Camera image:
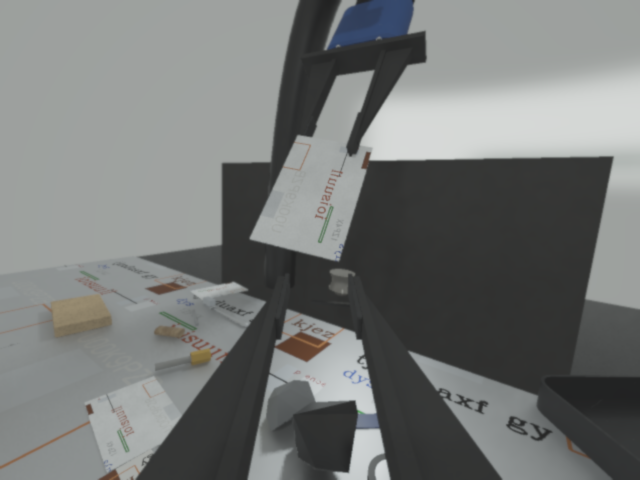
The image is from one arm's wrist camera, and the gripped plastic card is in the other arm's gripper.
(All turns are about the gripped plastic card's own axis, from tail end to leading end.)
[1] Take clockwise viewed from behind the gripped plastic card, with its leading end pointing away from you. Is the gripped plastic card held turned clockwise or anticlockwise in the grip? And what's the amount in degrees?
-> anticlockwise, 15 deg
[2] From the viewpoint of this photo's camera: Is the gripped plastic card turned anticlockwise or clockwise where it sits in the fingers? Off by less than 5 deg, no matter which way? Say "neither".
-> clockwise
